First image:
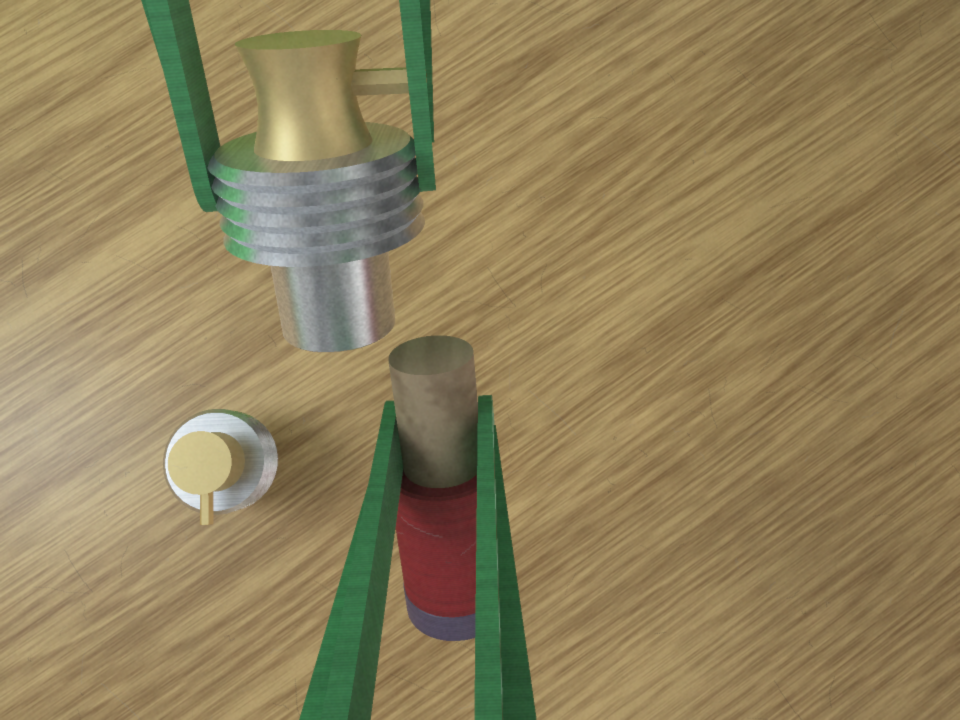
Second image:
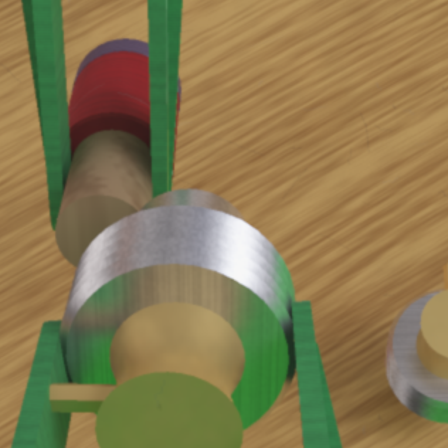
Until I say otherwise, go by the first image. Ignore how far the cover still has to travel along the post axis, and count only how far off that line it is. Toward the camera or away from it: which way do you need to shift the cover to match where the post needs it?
Away
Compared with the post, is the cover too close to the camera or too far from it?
Too close
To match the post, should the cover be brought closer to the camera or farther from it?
Farther
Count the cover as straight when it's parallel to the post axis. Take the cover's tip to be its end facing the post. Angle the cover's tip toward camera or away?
toward
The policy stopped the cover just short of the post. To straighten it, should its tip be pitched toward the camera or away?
Its tip should be pitched toward the camera.
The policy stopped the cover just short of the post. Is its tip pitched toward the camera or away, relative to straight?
Its tip is pitched away from the camera.
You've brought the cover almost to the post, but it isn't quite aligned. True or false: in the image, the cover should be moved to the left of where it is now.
False
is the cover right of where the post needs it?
no
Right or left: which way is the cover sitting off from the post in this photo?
left
